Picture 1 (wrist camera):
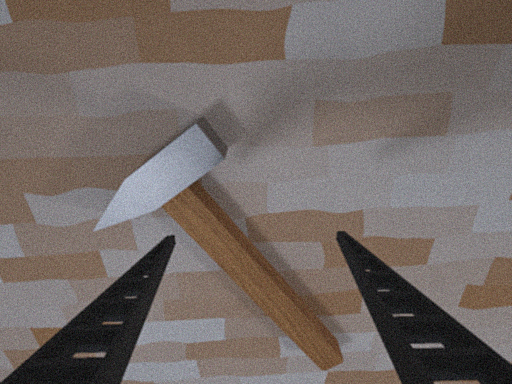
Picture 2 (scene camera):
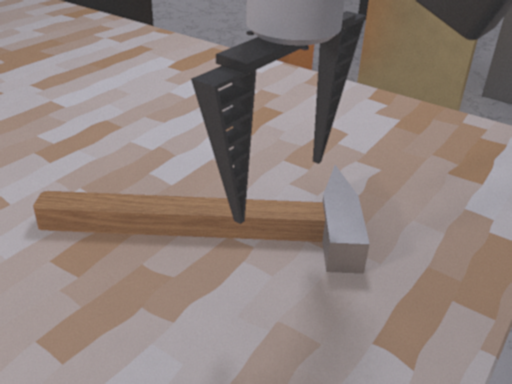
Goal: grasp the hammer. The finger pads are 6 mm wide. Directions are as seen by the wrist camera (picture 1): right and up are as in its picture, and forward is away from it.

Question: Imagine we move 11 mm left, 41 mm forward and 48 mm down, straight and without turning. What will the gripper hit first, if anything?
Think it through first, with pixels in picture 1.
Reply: Path of the gripper's tip: (256, 237) to (240, 294)
Height above the table: 73 mm to 54 mm
Nothing is in the way.
Answer: Nothing

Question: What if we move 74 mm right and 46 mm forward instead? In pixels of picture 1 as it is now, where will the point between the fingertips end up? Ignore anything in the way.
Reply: (355, 227)

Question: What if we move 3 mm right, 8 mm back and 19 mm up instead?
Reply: (261, 204)

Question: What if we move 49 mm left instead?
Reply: (170, 237)

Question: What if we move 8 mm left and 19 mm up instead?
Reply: (242, 204)

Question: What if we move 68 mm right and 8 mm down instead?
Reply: (373, 251)

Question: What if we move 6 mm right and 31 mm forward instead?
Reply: (264, 229)

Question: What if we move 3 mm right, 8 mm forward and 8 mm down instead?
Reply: (261, 249)

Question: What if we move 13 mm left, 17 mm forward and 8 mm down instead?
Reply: (235, 245)
